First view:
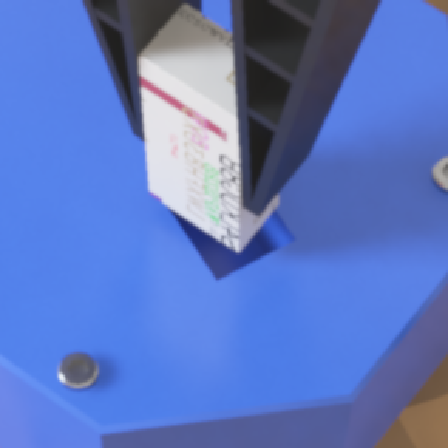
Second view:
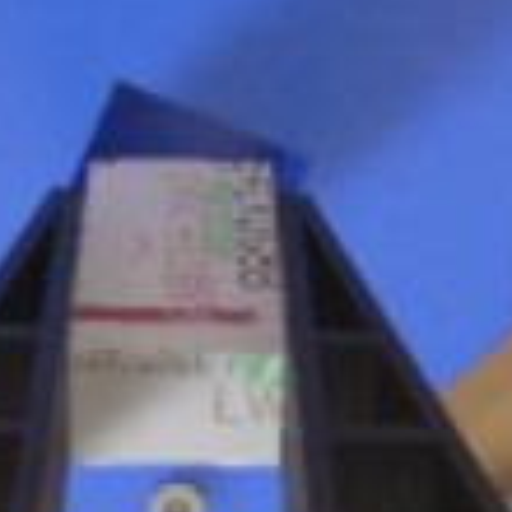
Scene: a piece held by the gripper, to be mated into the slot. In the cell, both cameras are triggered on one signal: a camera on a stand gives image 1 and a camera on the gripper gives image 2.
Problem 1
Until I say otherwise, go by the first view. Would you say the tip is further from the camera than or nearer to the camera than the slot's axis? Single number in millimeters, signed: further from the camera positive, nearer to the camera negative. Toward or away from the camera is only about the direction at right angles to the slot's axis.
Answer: -1

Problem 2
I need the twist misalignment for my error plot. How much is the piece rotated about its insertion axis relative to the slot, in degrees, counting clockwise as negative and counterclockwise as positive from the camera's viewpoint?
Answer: 23°

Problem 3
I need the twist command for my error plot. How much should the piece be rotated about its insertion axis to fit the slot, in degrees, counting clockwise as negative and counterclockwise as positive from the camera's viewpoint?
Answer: -23°

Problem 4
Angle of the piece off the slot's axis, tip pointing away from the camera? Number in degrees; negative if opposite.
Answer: 2

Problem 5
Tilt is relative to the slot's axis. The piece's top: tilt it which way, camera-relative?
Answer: Away from the camera.
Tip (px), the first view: [214, 199]
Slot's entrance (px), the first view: [221, 208]
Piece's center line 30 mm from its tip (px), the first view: [212, 92]
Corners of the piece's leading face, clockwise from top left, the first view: [189, 146], [278, 204], [238, 253], [149, 194]
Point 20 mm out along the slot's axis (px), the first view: [224, 136]
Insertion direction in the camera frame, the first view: [0.00, 0.34, 0.94]
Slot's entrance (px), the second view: [186, 182]
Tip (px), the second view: [180, 209]
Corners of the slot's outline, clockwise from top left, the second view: [116, 77], [314, 161], [254, 283], [60, 204]
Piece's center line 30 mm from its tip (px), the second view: [177, 361]
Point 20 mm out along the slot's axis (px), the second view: [184, 264]
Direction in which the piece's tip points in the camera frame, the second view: [-0.01, -0.44, 0.90]
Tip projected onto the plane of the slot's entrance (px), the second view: [180, 195]
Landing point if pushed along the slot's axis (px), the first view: [213, 212]
